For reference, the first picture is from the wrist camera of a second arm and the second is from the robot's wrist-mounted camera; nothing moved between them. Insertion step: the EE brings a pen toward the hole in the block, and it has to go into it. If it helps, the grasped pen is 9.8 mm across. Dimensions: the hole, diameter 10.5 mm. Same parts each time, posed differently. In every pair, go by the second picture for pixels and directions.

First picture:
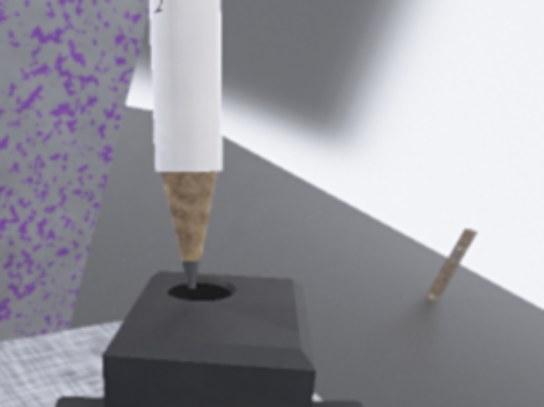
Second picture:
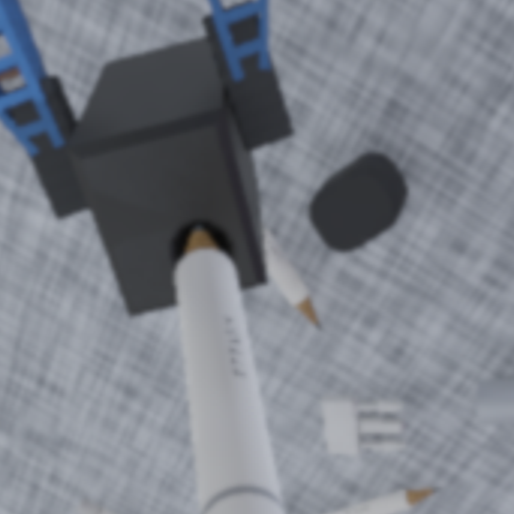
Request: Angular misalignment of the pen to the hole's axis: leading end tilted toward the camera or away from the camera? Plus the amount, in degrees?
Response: Toward, 5.3°
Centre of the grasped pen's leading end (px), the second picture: (198, 227)
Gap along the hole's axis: 1.8 mm

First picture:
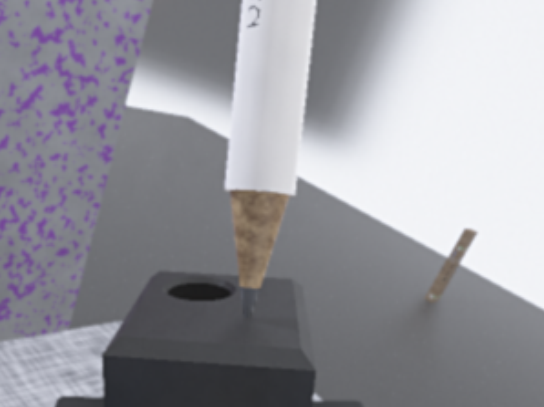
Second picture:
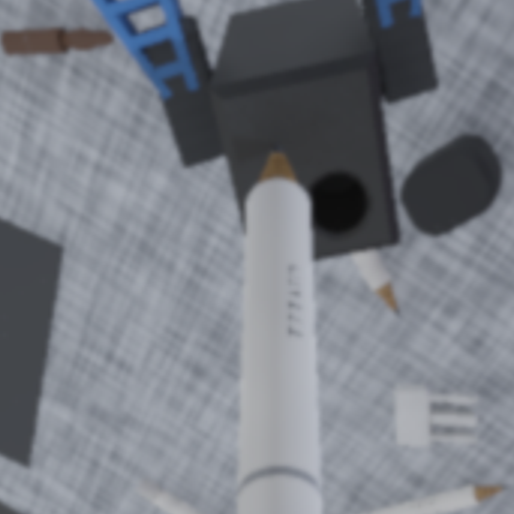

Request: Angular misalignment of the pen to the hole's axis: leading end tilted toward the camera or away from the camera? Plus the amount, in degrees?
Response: Toward, 14.0°
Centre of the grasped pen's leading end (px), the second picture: (277, 146)
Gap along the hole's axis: 0.3 mm

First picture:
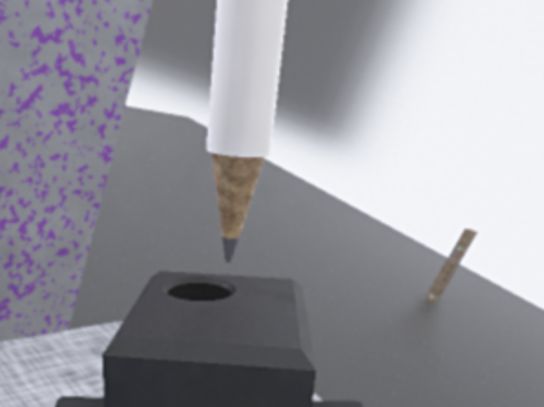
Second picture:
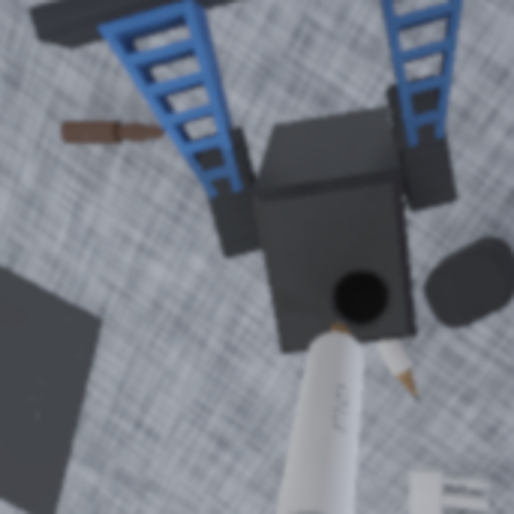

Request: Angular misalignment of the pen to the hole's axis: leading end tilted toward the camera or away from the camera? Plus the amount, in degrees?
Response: Away, 0.2°
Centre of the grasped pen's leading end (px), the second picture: (340, 322)
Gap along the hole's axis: 4.1 mm

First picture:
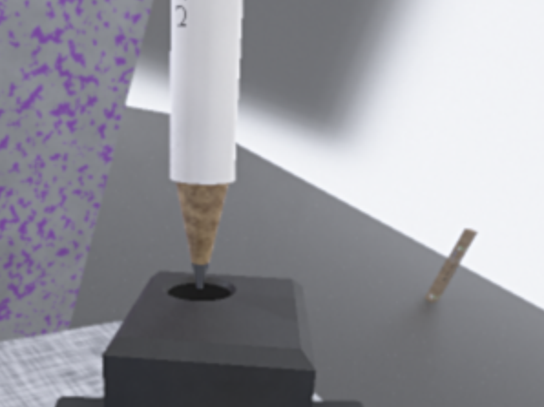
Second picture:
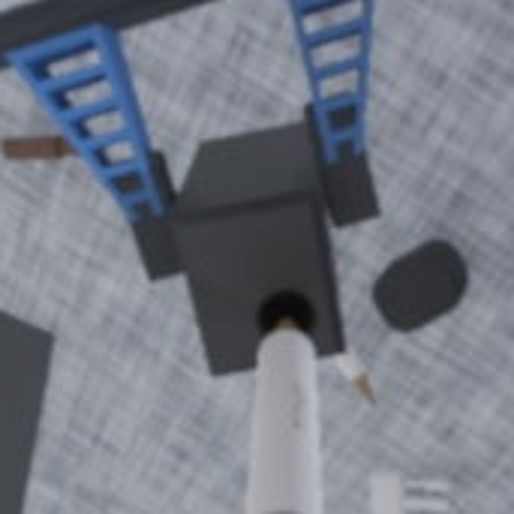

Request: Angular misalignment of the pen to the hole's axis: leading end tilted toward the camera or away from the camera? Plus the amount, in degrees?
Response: 0.0°
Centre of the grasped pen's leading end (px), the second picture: (287, 319)
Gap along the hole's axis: 0.2 mm
